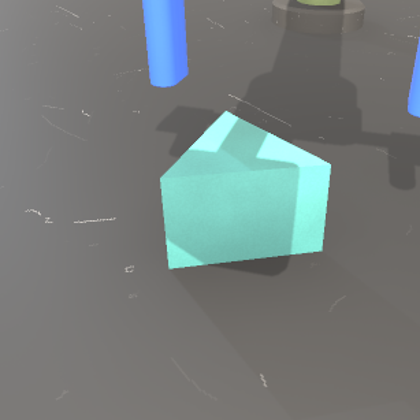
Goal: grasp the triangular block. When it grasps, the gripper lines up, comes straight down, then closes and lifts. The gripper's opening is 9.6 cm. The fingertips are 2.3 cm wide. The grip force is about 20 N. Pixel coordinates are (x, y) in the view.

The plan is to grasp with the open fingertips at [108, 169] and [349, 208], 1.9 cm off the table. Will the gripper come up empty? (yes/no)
no
